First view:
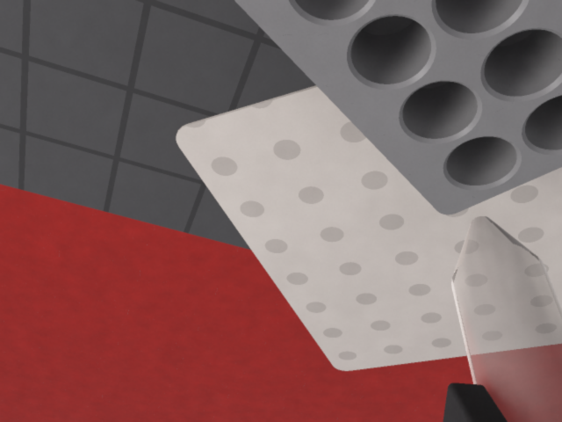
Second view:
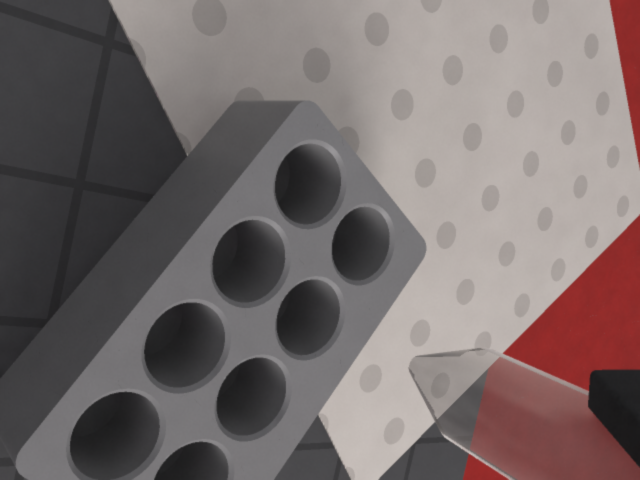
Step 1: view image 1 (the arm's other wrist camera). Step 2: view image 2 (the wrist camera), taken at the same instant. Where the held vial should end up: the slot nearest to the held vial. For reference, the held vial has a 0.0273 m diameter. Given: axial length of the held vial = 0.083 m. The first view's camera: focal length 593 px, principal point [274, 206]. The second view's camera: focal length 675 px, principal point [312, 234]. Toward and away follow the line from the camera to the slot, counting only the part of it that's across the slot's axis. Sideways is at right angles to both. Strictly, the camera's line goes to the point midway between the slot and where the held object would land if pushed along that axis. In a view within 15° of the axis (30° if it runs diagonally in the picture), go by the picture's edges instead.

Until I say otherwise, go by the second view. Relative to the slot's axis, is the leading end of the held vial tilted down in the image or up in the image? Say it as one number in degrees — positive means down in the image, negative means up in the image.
-3.0
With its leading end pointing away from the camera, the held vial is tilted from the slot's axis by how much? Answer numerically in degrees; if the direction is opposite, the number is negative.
5.9
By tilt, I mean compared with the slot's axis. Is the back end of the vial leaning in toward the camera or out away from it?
toward
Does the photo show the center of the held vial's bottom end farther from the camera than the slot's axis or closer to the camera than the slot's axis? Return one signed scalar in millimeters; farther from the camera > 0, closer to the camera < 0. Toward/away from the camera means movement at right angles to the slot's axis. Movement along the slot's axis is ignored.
-7.9
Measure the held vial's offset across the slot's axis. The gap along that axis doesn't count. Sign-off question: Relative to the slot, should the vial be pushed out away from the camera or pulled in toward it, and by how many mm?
Out away from the camera, 7.9 mm
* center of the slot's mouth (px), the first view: [440, 113]
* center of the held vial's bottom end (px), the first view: [480, 223]
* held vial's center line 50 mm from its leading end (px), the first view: [519, 350]
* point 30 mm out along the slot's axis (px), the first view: [449, 164]
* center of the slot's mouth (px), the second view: [311, 318]
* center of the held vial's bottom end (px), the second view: [417, 366]
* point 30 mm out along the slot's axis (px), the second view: [361, 340]
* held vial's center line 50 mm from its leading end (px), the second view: [546, 435]
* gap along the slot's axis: 65.1 mm
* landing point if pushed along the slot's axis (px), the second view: [296, 312]
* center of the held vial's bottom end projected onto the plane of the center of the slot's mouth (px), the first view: [453, 101]
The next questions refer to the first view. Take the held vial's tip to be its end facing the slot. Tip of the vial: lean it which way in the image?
Right
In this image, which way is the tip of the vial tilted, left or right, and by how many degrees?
Left, 3.1 degrees
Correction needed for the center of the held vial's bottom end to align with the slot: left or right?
left
